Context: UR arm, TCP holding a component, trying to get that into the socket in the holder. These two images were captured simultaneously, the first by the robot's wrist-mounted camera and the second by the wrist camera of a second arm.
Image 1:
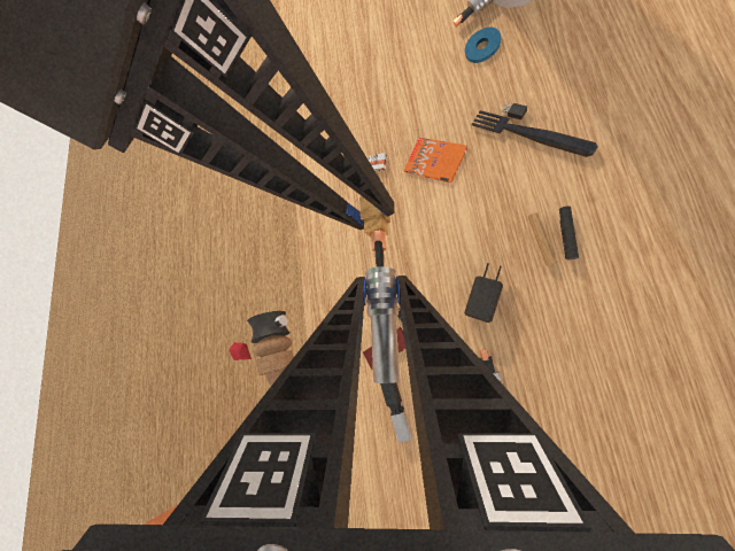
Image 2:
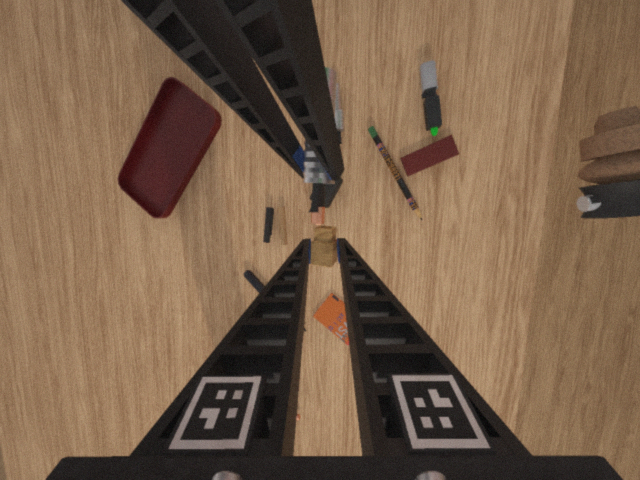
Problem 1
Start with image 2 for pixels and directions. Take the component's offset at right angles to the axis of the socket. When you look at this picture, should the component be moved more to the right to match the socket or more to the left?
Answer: right

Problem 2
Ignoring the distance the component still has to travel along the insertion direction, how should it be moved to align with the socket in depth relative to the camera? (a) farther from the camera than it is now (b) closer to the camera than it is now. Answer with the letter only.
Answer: a
